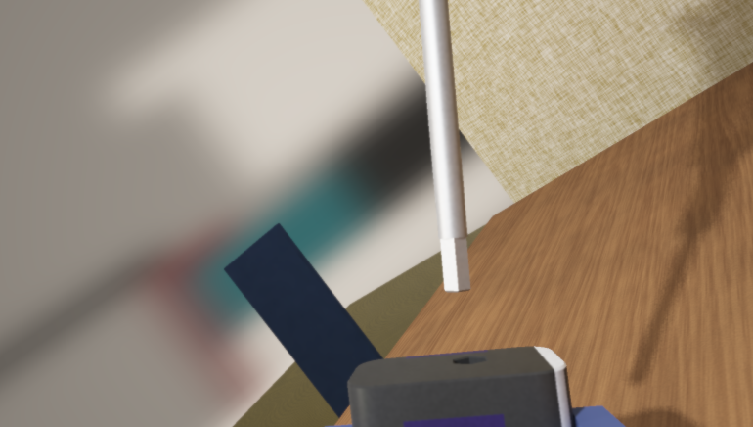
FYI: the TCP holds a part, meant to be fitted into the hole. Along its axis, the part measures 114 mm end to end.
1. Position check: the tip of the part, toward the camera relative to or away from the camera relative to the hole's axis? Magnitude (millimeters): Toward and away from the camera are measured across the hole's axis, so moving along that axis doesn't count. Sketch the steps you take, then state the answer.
Leading end at (457,290), hole at (469,360)
Gap along the axis ≈ 11.9 mm
Pushed straight in, it lands at (465,353)
Its miss has a component of 6.6 px away from the camera
Scale that way ≈ 1.18 px/mm
Offset = 6.6 / 1.18 = 5.6 mm
Answer: Away, 5.6 mm

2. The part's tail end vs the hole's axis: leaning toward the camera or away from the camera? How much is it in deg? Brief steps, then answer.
If it were straight, the part would be seen about 84° from end-on
It's seen about 83° from end-on
Its tail end leans 84 - 83 = 1° toward the camera, so its leading end points away from the camera
Answer: Toward, 1°

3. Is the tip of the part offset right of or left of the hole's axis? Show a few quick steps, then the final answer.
Leading end at (457,290), hole at (469,360)
Gap along the axis ≈ 11.9 mm
Pushed straight in, it lands at (465,353)
Its miss has a component of 3.8 px left
Scale that way ≈ 5.54 px/mm
Offset = 3.8 / 5.54 = 0.7 mm
Answer: Left

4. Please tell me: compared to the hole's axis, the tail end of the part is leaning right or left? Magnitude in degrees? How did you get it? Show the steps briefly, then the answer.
Leading end at (457,290)
50 mm back along its center line: (435,28)
If it were straight, that would be at (426,31)
The difference has a component of 9.8 px right
At about 5.28 px/mm, that's 9.8 / 5.28 = 1.9 mm
Its tail end leans asin(1.9 / 50) = 2° that way, so its leading end points left
Answer: Right, 2°

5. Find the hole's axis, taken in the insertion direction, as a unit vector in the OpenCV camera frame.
[0.11, 0.99, -0.05]

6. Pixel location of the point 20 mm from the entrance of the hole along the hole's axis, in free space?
(456,248)

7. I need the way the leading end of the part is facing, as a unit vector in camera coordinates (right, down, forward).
[0.08, 1.00, -0.02]
